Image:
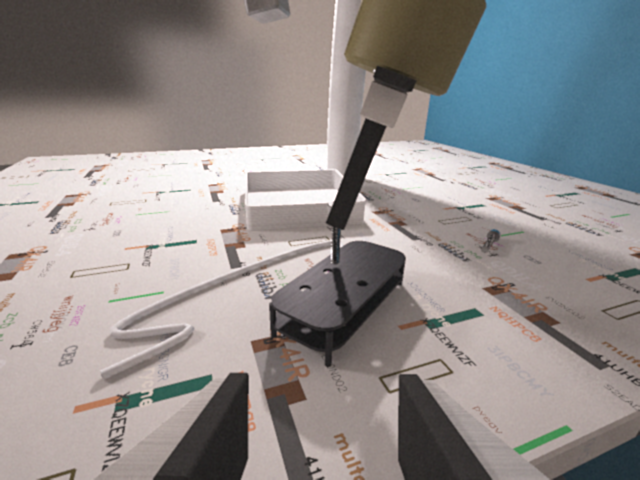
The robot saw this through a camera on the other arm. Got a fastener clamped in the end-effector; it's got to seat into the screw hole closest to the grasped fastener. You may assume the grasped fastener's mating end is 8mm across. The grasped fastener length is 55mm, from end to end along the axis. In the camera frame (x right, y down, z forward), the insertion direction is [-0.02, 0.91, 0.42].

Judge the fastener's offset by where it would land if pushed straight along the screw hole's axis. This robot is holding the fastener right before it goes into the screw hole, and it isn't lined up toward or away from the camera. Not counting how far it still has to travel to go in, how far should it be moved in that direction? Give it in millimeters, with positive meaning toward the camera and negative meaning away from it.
+9.3 mm
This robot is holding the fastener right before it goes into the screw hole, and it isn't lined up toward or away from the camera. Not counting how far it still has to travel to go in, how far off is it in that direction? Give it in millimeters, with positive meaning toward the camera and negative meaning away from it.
-9.3 mm
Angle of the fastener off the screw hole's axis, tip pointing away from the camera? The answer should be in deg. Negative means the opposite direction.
3
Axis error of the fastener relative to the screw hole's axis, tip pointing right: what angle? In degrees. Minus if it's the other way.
1
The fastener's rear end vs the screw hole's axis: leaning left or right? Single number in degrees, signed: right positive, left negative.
-1
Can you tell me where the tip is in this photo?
(335, 262)
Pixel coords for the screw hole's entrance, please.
(328, 271)
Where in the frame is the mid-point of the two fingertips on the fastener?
(336, 220)
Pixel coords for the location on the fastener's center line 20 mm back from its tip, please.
(335, 242)
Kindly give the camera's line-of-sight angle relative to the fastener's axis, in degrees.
58
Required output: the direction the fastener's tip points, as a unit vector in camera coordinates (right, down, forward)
[-0.01, 0.88, 0.47]
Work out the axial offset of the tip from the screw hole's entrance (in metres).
0.0037
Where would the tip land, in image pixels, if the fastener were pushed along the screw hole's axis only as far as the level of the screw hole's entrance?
(335, 266)
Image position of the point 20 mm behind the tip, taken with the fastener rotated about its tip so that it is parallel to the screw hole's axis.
(336, 241)
